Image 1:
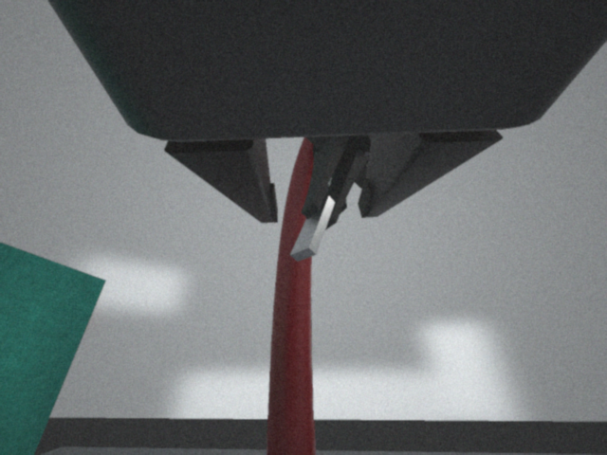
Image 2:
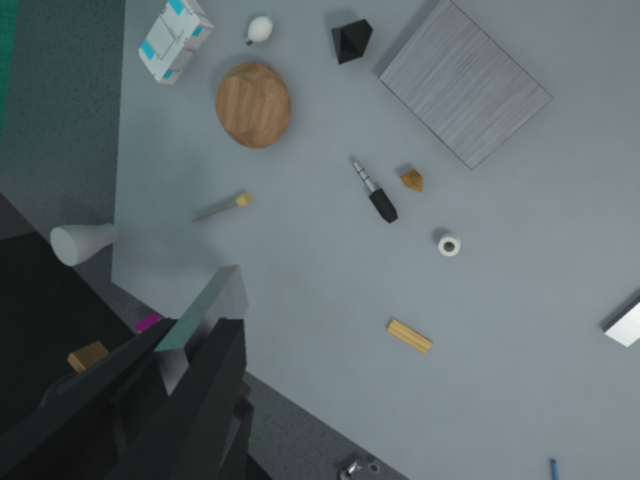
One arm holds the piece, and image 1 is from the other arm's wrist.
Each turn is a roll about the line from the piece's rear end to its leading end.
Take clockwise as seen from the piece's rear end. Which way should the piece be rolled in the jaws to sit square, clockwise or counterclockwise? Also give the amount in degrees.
clockwise, 9 degrees
